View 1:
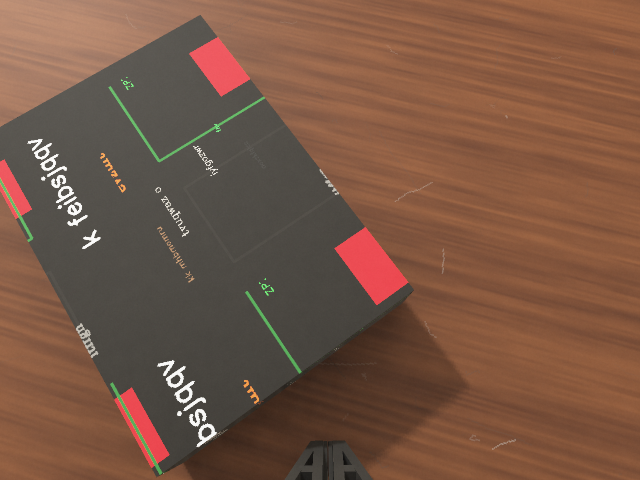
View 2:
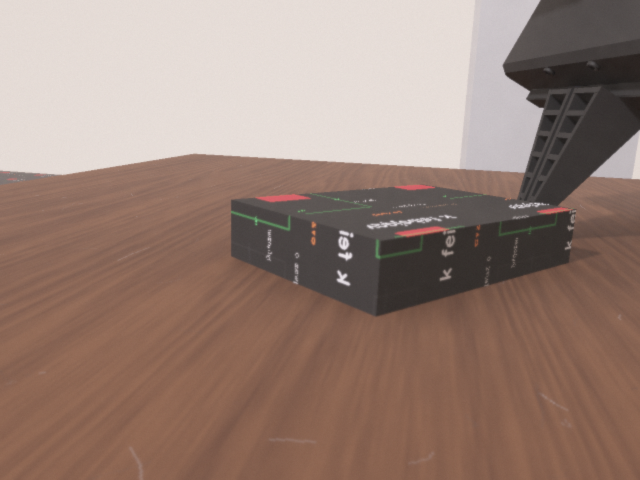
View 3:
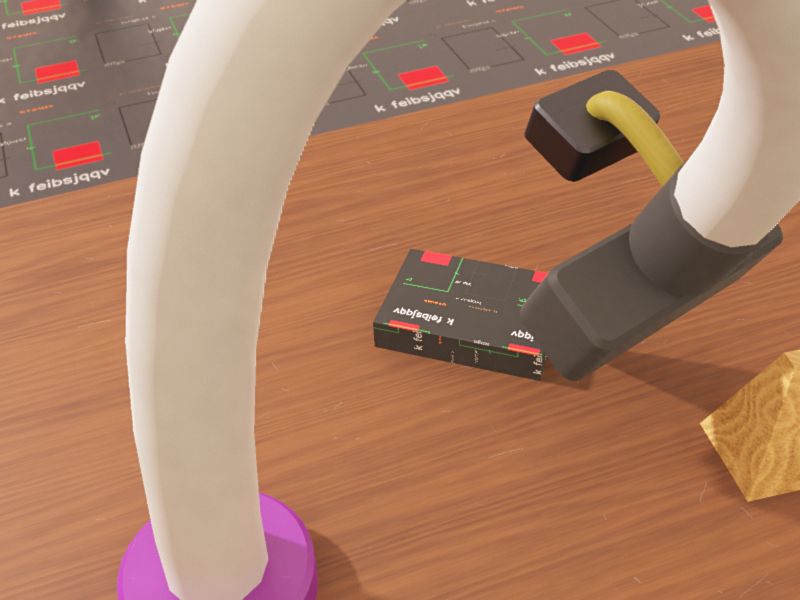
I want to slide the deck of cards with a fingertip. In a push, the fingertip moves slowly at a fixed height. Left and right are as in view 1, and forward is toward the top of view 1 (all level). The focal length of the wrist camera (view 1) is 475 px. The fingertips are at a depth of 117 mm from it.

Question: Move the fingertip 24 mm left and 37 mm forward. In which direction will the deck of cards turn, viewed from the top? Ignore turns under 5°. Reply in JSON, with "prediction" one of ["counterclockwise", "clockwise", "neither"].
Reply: {"prediction": "neither"}

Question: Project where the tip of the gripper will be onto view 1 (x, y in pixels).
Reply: (238, 298)

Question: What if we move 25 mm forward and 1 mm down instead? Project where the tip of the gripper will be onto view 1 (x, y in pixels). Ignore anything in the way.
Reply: (327, 344)

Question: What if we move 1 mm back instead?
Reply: (327, 454)
